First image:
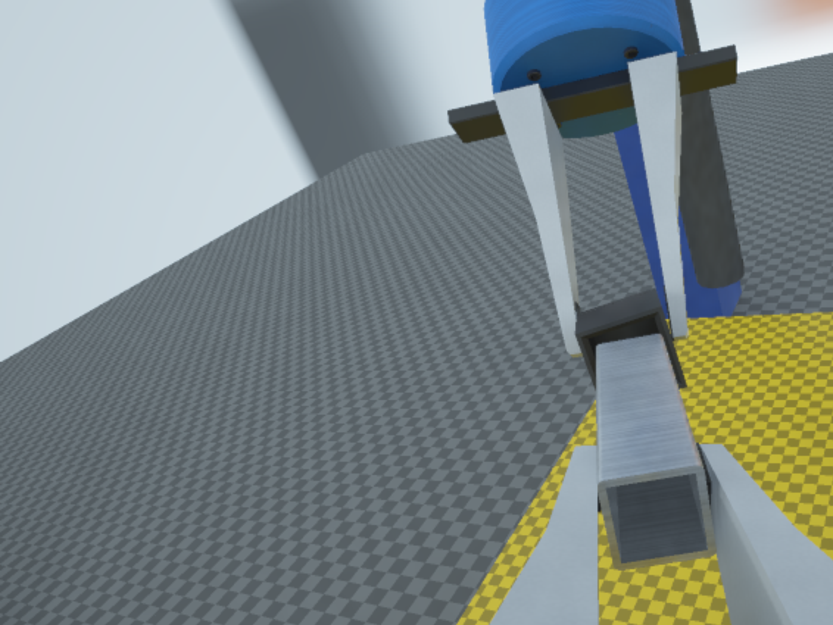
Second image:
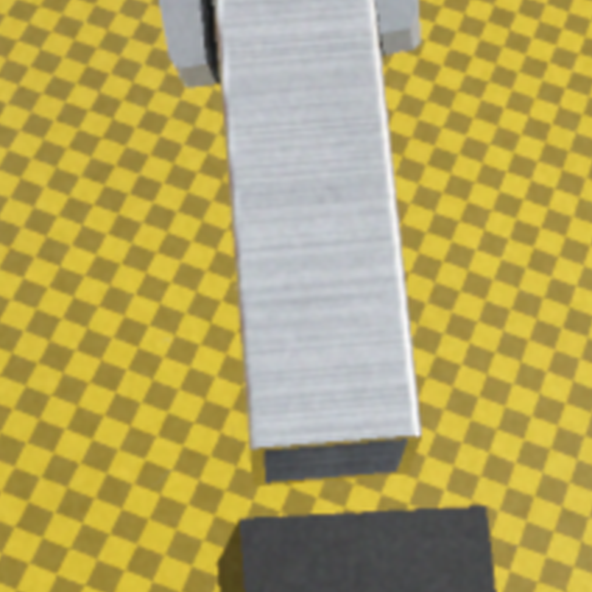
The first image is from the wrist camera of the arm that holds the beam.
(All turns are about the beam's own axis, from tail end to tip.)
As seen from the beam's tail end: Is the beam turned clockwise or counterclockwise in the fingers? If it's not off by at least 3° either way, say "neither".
Counterclockwise
